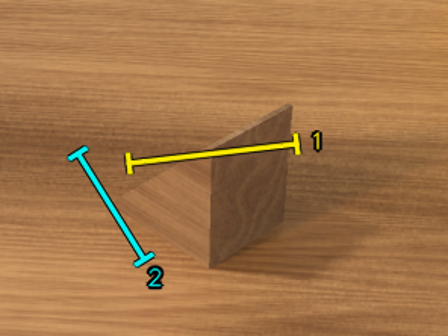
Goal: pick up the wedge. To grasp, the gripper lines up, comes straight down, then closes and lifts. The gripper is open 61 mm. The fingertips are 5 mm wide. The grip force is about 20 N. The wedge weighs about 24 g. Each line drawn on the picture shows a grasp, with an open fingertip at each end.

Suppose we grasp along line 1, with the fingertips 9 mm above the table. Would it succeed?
No
